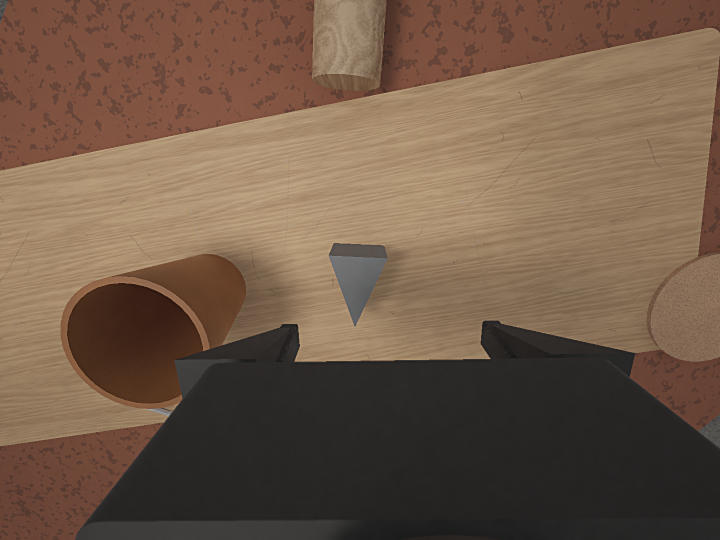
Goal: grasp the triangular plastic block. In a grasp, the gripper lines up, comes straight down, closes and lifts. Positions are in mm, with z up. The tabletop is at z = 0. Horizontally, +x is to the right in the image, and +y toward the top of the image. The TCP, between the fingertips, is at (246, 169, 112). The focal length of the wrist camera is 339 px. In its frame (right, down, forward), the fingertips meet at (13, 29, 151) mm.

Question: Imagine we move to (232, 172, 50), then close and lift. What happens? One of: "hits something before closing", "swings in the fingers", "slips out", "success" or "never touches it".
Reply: never touches it

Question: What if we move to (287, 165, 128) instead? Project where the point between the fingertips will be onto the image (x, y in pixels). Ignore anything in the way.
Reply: (492, 361)

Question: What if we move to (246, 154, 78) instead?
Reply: (384, 329)
